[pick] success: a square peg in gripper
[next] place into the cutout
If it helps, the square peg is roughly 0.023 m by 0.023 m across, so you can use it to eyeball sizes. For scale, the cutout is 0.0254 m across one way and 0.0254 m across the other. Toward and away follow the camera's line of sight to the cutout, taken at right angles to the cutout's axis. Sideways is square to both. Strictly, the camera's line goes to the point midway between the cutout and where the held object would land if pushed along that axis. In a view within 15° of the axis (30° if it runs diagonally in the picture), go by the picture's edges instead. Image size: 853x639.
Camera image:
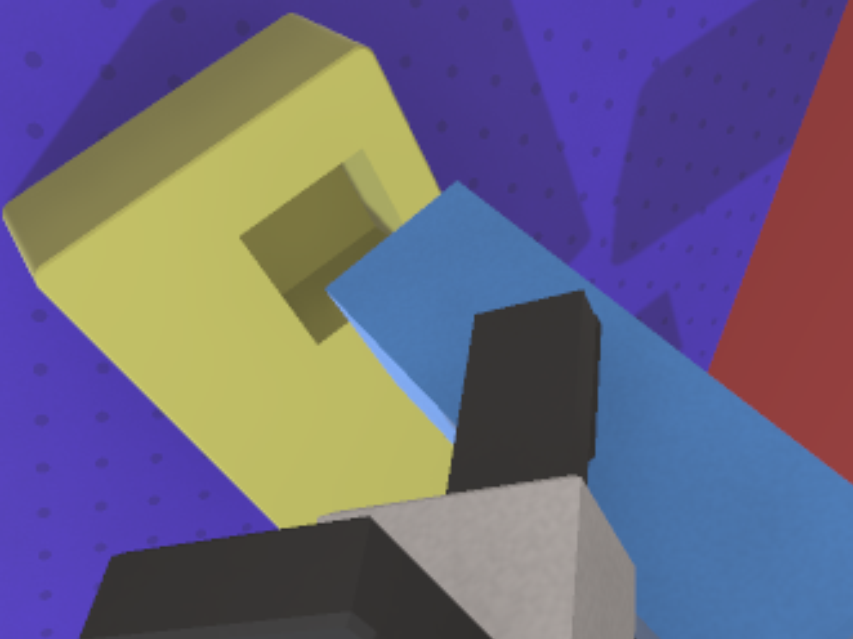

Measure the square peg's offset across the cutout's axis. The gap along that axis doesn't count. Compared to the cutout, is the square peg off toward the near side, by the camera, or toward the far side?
Toward the near side, 7 mm.

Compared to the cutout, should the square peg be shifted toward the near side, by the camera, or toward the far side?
Toward the far side, 7 mm.

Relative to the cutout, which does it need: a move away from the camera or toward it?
away

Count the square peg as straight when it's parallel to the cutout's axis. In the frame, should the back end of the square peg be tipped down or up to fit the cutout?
up

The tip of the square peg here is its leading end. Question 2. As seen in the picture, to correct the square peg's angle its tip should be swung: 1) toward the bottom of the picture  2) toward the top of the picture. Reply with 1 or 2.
1

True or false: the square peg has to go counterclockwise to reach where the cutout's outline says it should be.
False.

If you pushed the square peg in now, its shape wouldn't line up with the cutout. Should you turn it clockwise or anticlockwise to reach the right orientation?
Turn it clockwise.

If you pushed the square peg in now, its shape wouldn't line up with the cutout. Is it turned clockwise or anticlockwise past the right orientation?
It's turned anticlockwise past it.

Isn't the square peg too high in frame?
Yes

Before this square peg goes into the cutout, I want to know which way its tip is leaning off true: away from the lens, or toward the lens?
Toward the lens
